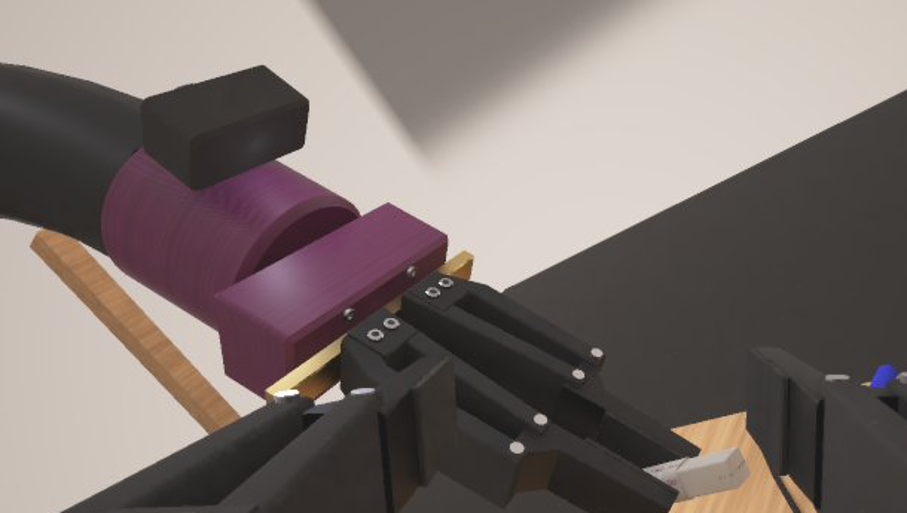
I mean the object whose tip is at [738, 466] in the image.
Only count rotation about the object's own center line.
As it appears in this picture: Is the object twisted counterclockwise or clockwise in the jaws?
clockwise
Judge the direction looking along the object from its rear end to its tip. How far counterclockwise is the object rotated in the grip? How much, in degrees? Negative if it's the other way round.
14
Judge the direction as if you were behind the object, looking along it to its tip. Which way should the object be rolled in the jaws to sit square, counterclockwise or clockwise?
clockwise
